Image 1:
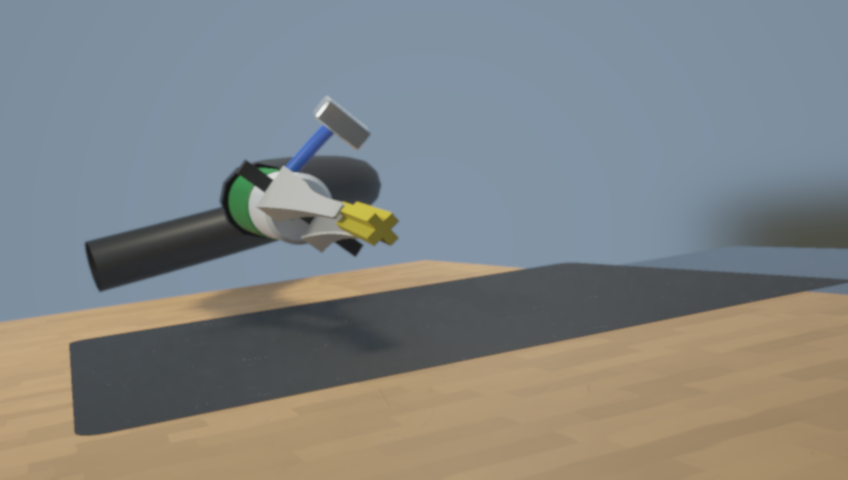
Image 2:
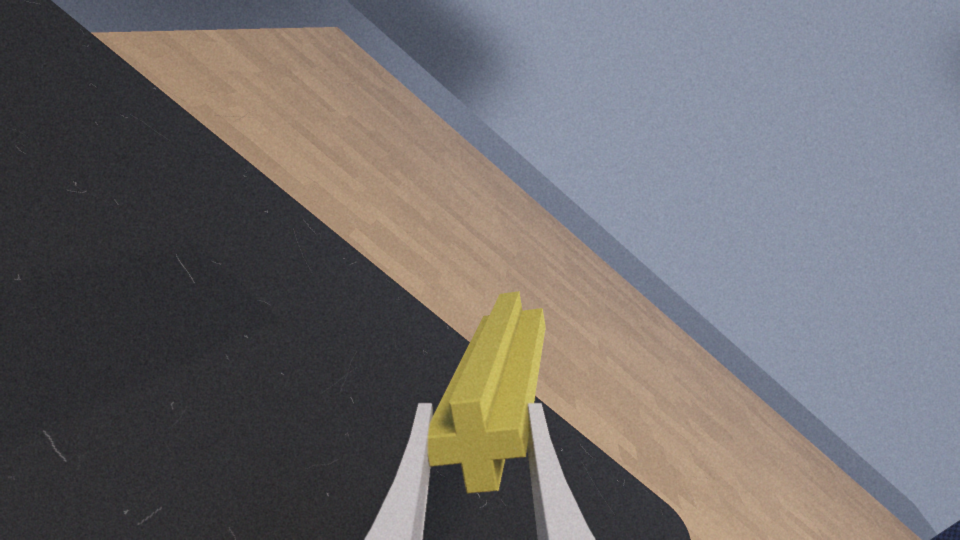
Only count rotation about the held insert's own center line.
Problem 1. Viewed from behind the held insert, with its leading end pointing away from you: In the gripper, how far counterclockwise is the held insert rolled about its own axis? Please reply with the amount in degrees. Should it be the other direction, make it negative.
+10
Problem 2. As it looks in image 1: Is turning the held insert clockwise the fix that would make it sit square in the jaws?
No
